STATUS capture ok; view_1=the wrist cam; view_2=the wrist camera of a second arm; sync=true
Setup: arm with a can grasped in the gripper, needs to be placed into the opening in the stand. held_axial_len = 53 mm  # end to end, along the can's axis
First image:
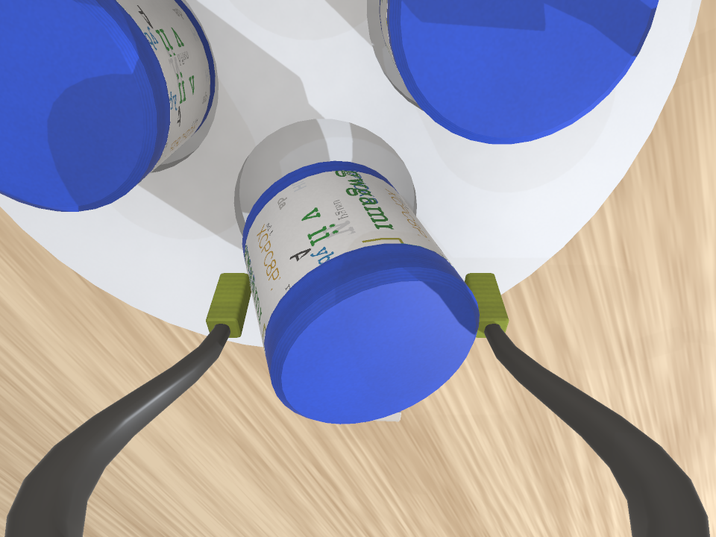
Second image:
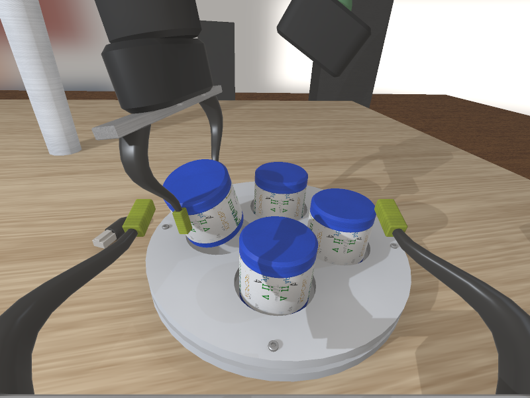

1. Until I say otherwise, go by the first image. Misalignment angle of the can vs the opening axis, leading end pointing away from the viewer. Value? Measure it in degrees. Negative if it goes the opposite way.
-6
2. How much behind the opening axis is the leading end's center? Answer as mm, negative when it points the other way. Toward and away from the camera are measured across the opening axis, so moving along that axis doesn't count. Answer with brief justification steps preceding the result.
The first image: leading end at (325, 234), opening at (325, 211)
The second image: leading end at (215, 224), opening at (220, 232)
Let g be the gap along the axis, d the offset away from the first image's camera, and s the offset to the right in the first image
s ≈ 0.8 mm
In the first image it looks 6.8 mm out along the axis: 0.4 g + 0.92 d - 0.01 s = 6.8
In the second image it looks 7.3 mm out along the axis: 0.8 g + 0.32 d - 0.51 s = 7.3
Solving: g = 8.1 mm, d = 3.9 mm
=> 3.9
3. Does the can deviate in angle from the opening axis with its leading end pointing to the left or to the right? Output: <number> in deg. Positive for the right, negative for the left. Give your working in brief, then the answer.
Leading end at (325, 234)
50 mm back along its center line: (379, 352)
If it were straight, that would be at (312, 333)
The difference has a component of 70.5 px to the right
At about 4.37 px/mm, that's 70.5 / 4.37 = 16.1 mm
Its back end leans asin(16.1 / 50) = 19° that way, so its leading end points to the left
=> -19
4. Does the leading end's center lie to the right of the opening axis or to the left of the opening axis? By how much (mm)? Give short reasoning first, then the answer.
Leading end at (325, 234), opening at (325, 211)
Gap along the axis ≈ 8.2 mm
Pushed straight in, it lands at (326, 223)
Its miss has a component of 2.4 px to the right
Scale that way ≈ 3.09 px/mm
Offset = 2.4 / 3.09 = 0.8 mm
=> right, 0.8 mm
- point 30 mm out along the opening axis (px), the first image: (319, 256)
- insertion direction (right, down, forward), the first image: [0.00, -0.51, 0.86]
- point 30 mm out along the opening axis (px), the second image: (218, 203)
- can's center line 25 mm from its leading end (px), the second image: (206, 204)
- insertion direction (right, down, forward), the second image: [-0.04, 0.86, 0.51]
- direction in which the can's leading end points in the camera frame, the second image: [0.18, 0.69, 0.70]
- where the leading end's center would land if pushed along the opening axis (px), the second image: (215, 231)
